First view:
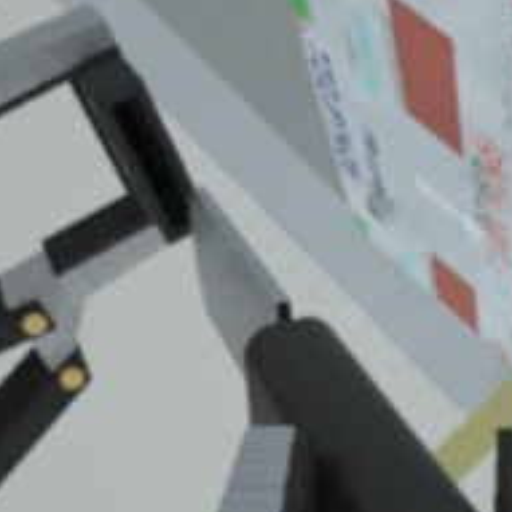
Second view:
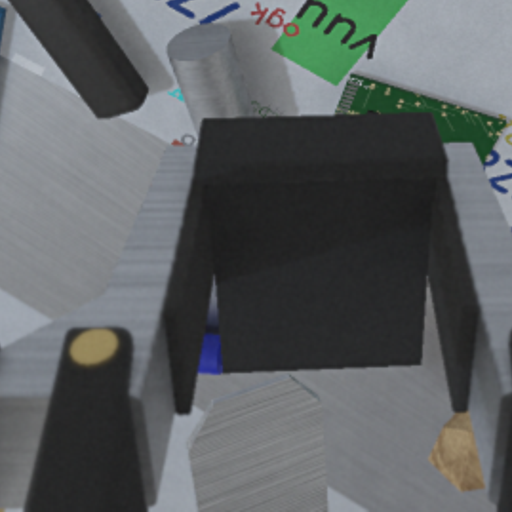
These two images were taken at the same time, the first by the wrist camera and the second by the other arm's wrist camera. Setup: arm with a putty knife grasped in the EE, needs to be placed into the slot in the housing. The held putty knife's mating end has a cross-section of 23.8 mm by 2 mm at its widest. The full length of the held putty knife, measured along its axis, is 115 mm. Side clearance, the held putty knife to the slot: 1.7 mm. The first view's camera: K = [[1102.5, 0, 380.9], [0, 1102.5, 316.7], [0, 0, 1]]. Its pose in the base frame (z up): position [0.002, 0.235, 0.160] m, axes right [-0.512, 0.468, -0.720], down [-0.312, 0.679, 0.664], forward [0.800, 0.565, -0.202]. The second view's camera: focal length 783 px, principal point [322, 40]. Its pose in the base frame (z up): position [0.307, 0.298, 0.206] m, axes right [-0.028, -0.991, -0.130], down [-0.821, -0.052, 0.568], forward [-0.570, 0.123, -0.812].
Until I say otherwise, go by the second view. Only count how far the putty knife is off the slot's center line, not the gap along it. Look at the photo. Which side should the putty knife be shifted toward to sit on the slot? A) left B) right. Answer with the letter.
B
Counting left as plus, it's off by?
12 mm
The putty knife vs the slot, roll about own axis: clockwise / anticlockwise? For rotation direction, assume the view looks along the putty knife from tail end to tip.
clockwise
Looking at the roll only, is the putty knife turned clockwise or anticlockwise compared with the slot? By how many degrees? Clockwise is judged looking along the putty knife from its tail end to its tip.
clockwise, 19°
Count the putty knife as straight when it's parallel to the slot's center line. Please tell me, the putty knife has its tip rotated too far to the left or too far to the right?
Too far to the left.
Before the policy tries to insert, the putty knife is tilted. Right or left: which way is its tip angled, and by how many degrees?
Left, 2 degrees
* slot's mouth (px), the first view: [156, 165]
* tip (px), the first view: [195, 235]
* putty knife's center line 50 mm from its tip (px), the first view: [270, 351]
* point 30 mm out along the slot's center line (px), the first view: [196, 222]
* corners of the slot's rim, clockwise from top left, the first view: [108, 107], [137, 93], [199, 220], [173, 233]
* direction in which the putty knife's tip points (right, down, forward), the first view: [-0.36, -0.40, 0.85]
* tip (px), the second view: [251, 388]
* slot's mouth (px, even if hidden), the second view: [321, 346]
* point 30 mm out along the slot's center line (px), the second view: [322, 469]
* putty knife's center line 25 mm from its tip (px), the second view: [262, 489]
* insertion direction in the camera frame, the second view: [-0.01, -0.90, -0.43]
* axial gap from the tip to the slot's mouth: 9 mm
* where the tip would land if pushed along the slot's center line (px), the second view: [249, 348]
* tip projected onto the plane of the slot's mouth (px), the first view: [183, 218]
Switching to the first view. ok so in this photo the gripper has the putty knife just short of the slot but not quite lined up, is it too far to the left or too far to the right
too far to the right
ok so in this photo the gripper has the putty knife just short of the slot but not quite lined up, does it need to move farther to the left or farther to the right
farther to the left
